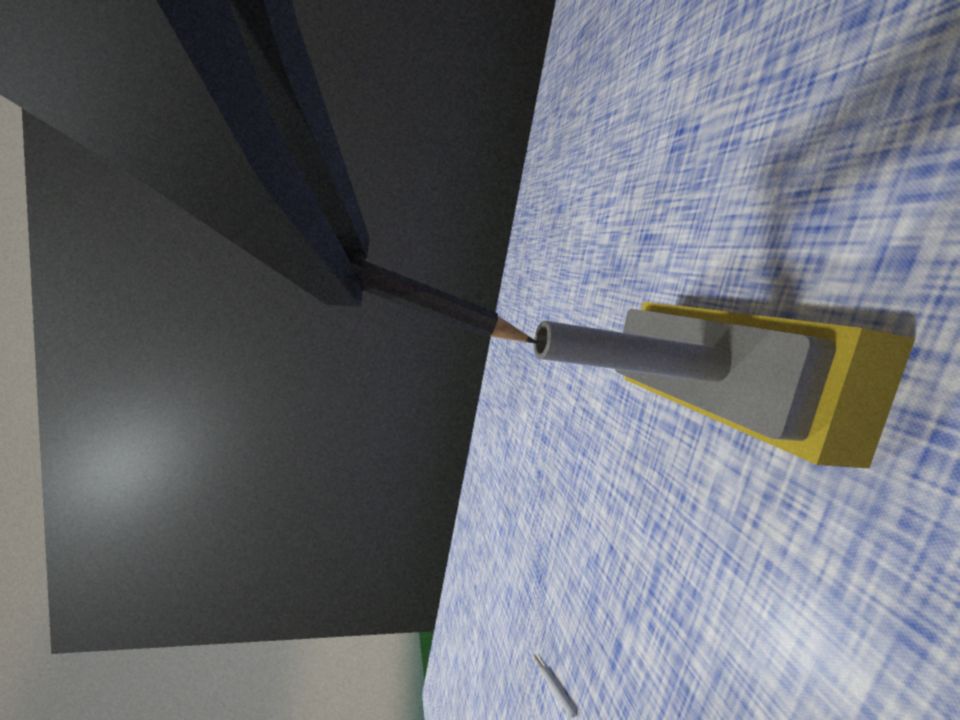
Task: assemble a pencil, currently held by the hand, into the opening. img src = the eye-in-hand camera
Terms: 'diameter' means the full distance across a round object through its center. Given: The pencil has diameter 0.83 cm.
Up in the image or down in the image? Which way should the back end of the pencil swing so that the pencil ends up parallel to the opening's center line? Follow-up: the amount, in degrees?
Down, 12°
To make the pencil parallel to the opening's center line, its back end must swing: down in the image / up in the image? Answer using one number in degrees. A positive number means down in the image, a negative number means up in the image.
12
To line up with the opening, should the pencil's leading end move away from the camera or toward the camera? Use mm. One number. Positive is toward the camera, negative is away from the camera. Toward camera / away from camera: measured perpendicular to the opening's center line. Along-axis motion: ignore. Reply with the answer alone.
2
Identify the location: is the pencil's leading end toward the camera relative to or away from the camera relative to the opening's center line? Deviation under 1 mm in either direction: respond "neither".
Away
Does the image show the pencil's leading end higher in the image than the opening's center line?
No
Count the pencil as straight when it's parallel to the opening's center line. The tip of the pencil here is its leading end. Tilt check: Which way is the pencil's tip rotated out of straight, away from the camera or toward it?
The tip is rotated 4° toward the camera.
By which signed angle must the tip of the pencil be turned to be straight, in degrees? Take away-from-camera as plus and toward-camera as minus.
+4°
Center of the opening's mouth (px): [541, 339]
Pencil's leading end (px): [536, 342]
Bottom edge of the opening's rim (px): [538, 353]
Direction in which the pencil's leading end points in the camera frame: [0.92, 0.33, 0.22]
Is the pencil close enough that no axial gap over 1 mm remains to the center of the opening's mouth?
Yes
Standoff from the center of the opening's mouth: 0 mm
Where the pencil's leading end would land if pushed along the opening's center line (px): [537, 342]
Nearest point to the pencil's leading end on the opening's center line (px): [540, 339]
